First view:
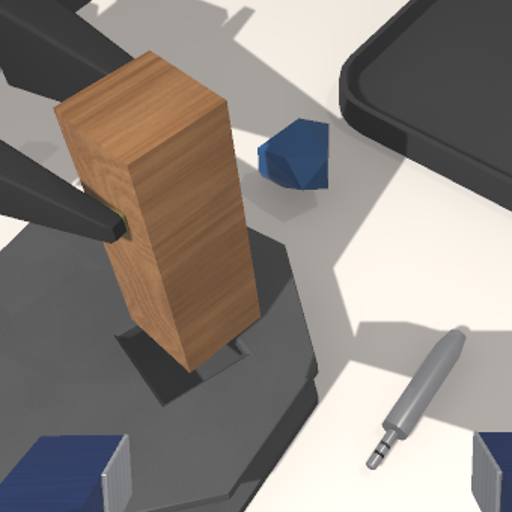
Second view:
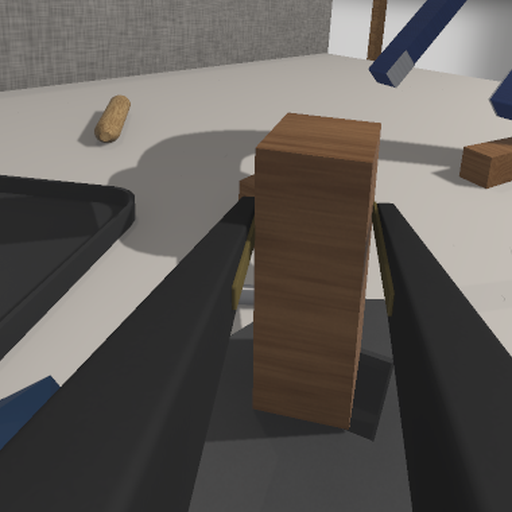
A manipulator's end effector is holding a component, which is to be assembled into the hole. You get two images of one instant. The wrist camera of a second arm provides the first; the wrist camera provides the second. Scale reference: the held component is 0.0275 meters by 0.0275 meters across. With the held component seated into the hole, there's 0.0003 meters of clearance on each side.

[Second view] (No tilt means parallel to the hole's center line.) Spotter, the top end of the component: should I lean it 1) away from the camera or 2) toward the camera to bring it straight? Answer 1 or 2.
1

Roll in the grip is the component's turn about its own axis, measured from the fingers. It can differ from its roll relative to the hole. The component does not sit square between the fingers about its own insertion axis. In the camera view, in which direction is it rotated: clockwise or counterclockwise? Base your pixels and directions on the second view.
Clockwise

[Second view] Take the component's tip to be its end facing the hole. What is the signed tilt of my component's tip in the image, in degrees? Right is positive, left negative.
2°

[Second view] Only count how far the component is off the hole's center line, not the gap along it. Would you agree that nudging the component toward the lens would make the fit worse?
Yes

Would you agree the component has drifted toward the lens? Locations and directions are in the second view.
Yes

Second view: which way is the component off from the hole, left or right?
left

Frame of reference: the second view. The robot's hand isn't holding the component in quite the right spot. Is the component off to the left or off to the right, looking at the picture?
It's off to the left.

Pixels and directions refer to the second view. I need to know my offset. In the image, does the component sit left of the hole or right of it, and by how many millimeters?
Left of it, 8.6 mm

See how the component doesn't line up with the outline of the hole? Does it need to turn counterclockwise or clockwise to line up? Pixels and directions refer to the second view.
clockwise
